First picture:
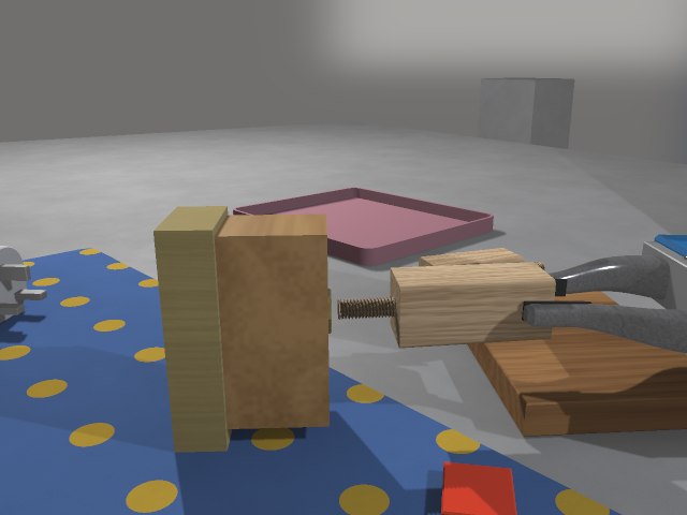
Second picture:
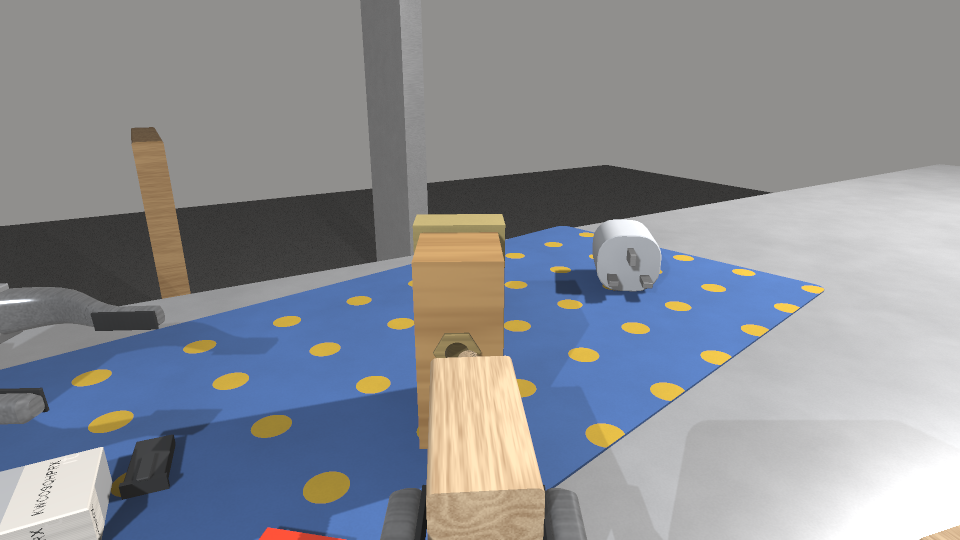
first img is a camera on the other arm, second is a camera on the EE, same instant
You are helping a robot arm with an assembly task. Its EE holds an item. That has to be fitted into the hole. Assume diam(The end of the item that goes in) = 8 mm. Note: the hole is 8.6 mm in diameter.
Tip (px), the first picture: x=338, y=309
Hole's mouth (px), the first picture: x=331, y=310
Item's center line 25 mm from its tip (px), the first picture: x=403, y=306
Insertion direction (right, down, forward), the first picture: [-1.00, 0.02, -0.04]
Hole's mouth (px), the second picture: x=457, y=353
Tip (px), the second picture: x=468, y=360
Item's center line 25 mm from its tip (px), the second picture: x=472, y=398
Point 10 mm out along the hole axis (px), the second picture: x=456, y=367
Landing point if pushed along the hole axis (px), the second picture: x=468, y=356
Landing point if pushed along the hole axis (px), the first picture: x=331, y=309
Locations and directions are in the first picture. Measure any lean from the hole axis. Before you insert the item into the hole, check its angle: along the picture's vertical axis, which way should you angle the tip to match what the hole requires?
Up
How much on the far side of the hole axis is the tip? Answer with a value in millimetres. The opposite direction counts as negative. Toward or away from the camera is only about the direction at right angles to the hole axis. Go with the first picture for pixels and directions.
4
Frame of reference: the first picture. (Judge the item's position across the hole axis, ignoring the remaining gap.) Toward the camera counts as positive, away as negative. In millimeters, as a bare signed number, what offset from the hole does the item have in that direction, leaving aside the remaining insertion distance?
-4
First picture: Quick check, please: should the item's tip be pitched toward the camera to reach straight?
No
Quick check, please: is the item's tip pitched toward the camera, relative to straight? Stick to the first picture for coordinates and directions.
Yes
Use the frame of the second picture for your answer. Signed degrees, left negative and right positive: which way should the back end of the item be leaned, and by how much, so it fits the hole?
-2°
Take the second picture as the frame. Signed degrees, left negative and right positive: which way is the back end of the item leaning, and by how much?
+2°
